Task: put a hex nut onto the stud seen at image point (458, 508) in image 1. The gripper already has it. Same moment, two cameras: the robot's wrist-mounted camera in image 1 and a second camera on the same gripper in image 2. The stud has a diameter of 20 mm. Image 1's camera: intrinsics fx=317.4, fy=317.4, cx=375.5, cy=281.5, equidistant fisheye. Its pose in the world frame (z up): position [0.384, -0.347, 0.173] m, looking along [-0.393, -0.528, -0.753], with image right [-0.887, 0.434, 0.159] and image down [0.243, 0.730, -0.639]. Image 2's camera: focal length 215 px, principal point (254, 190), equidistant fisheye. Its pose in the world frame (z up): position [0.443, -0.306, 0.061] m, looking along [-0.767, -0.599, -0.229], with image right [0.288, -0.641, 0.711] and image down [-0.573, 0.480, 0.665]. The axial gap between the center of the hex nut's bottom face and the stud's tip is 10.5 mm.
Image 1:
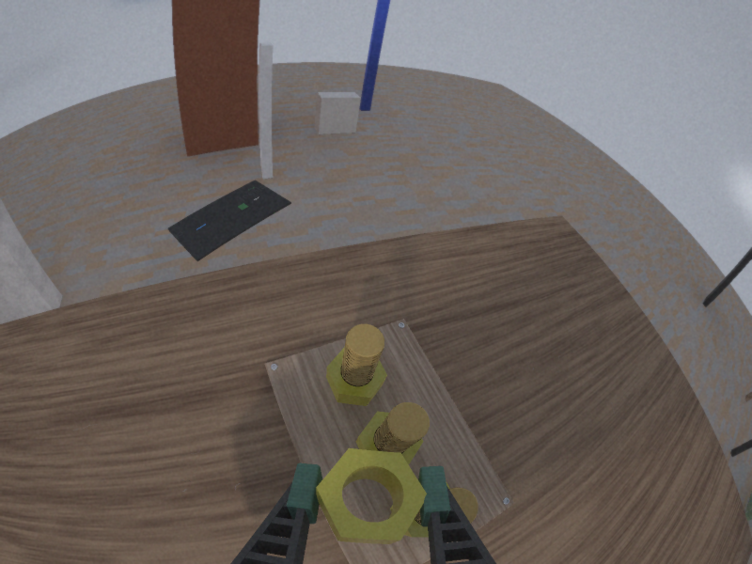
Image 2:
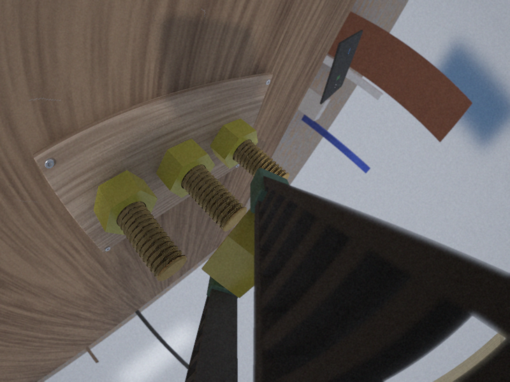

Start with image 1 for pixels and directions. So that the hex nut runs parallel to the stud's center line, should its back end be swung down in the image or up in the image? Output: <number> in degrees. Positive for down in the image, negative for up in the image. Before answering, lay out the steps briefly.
Leading end at (366, 503)
10 mm back along its center line: (370, 497)
If it were straight, that would be at (369, 503)
The difference has a component of 5.4 px up in the image
At about 2.7 px/mm, that's 5.4 / 2.7 = 2.0 mm
Its back end leans asin(2.0 / 10) = 12° that way, so its leading end points down in the image
Answer: +12
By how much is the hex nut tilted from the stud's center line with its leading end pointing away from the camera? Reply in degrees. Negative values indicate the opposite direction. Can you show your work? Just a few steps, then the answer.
Leading end at (366, 503)
10 mm back along its center line: (370, 497)
If it were straight, that would be at (369, 503)
The difference has a component of 0.1 px away from the camera
At about 2.9 px/mm, that's 0.1 / 2.9 = 0.0 mm
Its back end leans asin(0.0 / 10) = 0° that way
Answer: 0
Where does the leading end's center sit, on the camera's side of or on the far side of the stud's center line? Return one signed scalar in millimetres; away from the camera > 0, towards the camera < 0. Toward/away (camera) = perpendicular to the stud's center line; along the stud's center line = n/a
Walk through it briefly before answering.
Image 1: leading end at (366, 503), stud at (458, 508)
Image 2: leading end at (230, 232), stud at (173, 269)
Let g be the gap along the axis, d the offset away from image 1's camera, and s the offset downward in image 1
s ≈ -2.8 mm
In image 1 it looks -33.8 mm out along the axis: 0.39 g + 0.92 d + 0.02 s = -33.8
In image 2 it looks 3.1 mm out along the axis: 0.97 g + 0.18 d - 0.13 s = 3.1
Solving: g = 10.4 mm, d = -41.1 mm
Answer: -41.1
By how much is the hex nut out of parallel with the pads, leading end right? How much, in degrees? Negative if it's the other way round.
-10
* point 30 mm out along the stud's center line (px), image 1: (491, 505)
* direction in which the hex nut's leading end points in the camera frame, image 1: [-0.17, 0.78, 0.61]
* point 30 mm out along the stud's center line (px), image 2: (214, 314)
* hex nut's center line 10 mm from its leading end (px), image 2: (251, 248)
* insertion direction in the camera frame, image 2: [-0.71, -0.66, 0.23]
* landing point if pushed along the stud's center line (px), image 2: (212, 213)
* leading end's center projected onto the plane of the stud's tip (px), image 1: (362, 503)
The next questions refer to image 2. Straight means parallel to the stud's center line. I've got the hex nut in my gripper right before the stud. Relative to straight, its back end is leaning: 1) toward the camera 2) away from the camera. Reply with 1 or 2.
2
